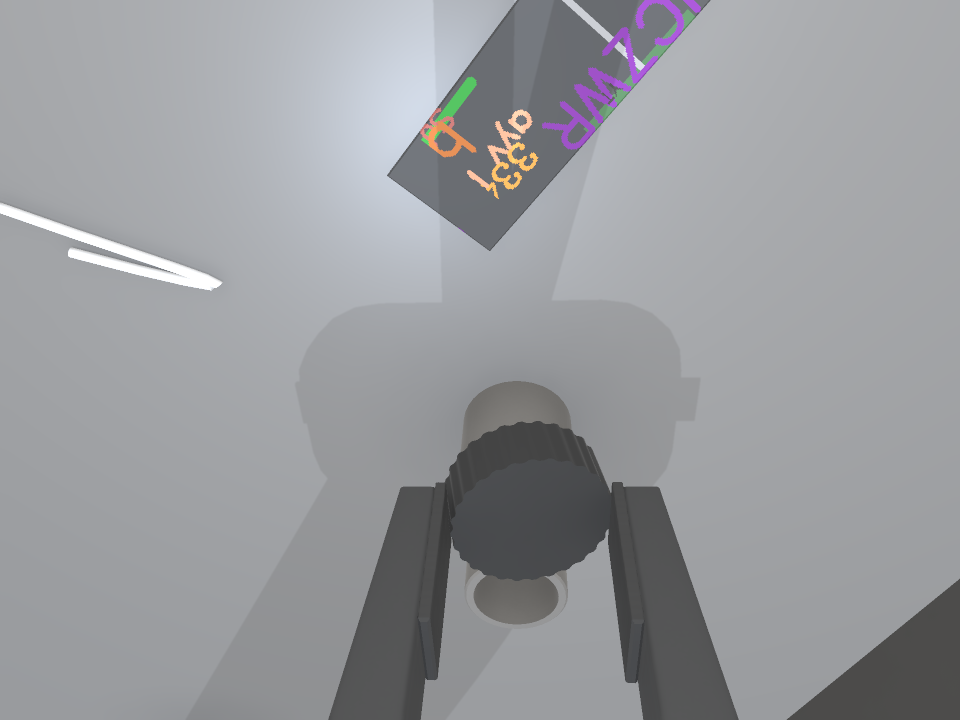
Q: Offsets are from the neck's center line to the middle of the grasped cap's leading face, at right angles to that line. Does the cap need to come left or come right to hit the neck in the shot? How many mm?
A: Left, 1.3 mm
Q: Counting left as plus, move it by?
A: 1.3 mm
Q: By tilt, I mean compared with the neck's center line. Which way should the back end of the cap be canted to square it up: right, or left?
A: It should be canted left.
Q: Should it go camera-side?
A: No.
